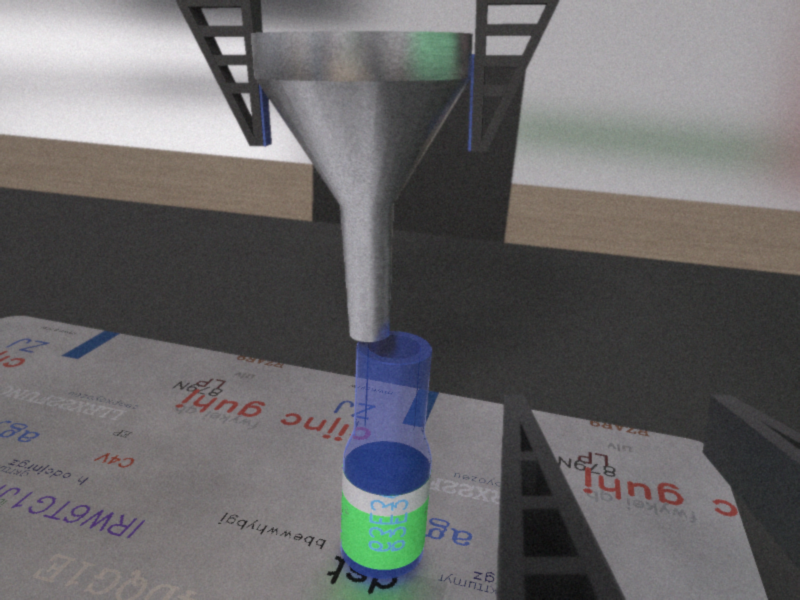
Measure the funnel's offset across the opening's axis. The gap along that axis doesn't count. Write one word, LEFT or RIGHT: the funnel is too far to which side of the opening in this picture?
LEFT

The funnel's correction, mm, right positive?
8 mm

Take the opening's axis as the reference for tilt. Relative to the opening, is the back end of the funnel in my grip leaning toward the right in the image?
No
